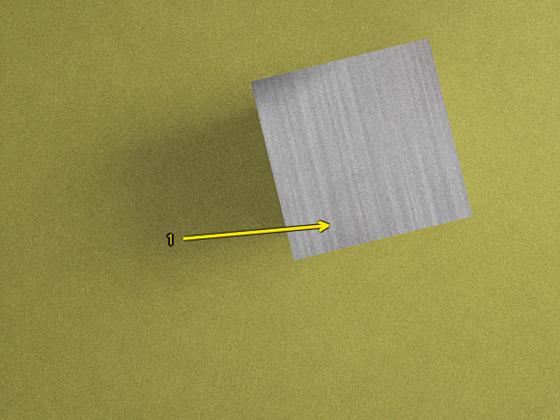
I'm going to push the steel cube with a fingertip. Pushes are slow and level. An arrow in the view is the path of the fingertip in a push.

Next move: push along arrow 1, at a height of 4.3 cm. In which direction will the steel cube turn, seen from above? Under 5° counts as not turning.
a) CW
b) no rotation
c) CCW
c
